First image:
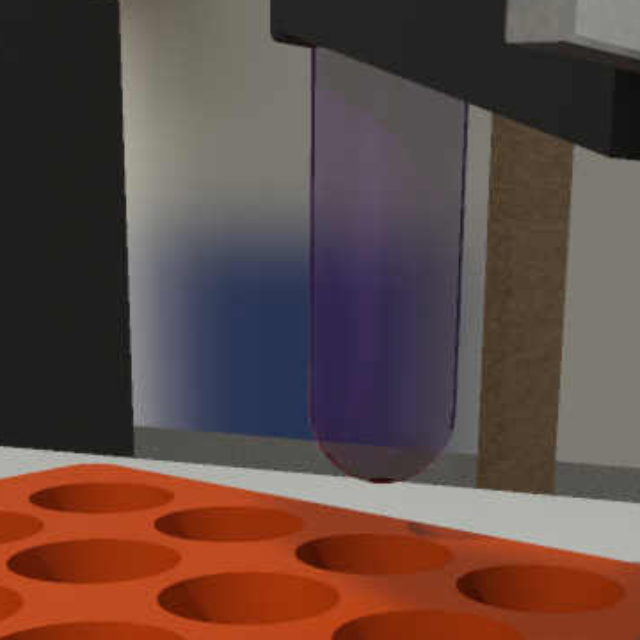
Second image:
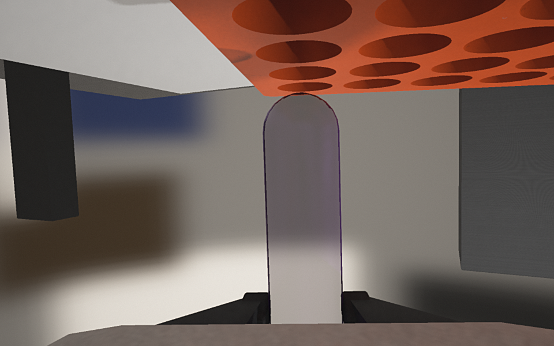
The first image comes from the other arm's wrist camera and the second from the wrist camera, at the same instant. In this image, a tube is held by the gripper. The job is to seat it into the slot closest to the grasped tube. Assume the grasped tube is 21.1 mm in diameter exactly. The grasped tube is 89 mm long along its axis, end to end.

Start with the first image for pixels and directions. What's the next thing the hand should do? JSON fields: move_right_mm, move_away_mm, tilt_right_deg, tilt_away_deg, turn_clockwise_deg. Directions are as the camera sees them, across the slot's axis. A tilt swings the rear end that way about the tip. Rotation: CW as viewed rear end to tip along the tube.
{"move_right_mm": -0.7, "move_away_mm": 0.6, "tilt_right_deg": 0, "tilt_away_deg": 0, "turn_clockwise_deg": 0}
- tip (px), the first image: (381, 480)
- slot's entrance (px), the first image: (374, 553)
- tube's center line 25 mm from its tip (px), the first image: (385, 306)
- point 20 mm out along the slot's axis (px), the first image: (377, 419)
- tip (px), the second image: (299, 93)
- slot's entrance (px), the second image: (298, 53)
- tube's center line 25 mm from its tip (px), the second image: (302, 184)
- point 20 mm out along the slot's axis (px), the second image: (300, 126)
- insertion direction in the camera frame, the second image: [-0.03, -1.00, -0.07]
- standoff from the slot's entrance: 11.1 mm
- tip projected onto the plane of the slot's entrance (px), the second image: (298, 52)
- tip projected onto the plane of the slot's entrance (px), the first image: (379, 554)
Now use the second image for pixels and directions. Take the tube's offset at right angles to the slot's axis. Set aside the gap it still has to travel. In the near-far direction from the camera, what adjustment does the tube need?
Move it farther from the camera.
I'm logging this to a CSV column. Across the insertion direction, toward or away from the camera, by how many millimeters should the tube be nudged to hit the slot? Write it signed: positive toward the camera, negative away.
-0.9
